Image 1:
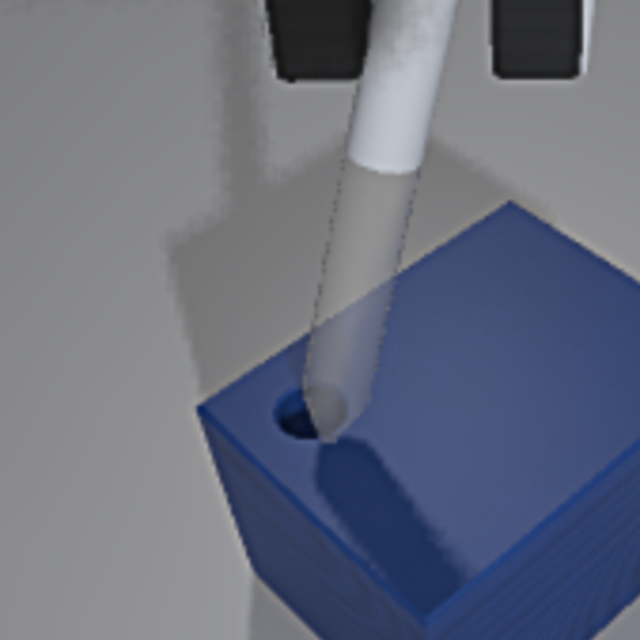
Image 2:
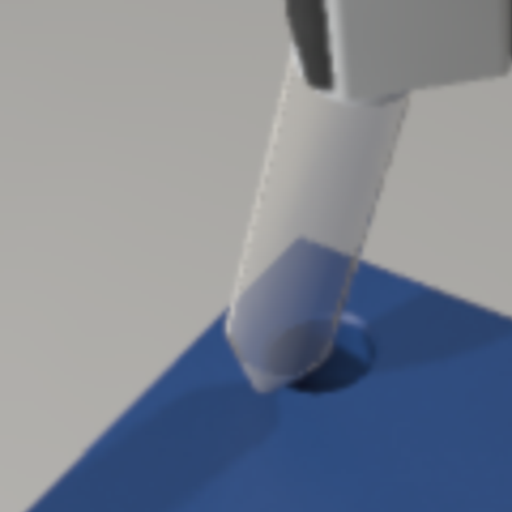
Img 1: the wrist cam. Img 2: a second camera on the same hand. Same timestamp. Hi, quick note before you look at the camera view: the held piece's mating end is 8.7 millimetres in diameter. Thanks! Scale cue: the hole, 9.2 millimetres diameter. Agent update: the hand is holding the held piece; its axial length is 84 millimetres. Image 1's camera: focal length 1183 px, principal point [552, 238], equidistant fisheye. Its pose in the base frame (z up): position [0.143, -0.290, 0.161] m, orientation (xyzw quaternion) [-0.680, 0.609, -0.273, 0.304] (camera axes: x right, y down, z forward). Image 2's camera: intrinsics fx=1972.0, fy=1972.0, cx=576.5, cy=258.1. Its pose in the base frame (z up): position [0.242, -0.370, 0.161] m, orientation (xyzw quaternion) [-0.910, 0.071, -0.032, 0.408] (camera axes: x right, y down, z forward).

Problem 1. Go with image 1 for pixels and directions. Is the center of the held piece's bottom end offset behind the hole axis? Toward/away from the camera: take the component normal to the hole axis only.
No

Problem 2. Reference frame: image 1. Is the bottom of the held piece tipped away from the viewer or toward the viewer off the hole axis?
Toward

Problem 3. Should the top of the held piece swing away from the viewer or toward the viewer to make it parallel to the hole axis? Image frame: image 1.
Toward

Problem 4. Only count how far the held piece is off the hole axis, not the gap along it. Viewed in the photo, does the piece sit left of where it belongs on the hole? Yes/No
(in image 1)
No

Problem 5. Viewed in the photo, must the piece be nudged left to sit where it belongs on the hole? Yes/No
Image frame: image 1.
Yes

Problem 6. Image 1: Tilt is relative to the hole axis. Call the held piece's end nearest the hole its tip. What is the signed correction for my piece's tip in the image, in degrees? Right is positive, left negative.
18°
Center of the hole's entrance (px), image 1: [310, 409]
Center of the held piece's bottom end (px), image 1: [327, 438]
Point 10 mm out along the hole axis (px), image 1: [299, 359]
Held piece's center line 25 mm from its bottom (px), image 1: [358, 278]
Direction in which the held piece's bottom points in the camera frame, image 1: [-0.25, 0.85, 0.47]
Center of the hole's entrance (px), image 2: [321, 351]
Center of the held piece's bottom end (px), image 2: [265, 382]
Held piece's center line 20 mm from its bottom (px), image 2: [304, 243]
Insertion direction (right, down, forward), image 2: [0.00, 0.75, 0.67]
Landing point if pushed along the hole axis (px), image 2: [266, 386]
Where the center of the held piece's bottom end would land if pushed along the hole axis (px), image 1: [327, 440]

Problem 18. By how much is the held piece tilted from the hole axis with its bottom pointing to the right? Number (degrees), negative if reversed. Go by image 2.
-13

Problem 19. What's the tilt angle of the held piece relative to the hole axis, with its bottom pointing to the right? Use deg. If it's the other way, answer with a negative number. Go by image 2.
-13
